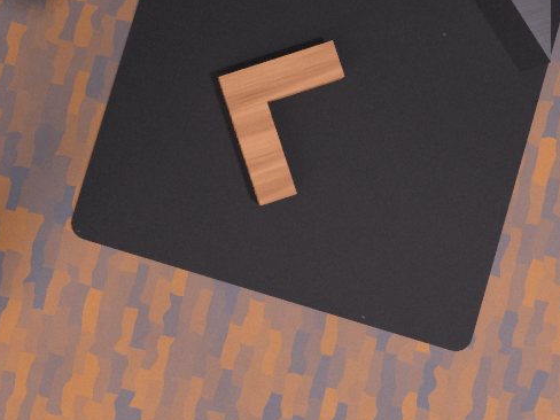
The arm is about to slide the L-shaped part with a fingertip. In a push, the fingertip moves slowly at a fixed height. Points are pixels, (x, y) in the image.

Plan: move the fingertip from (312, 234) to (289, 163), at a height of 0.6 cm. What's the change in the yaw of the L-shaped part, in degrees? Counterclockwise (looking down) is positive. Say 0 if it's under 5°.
0
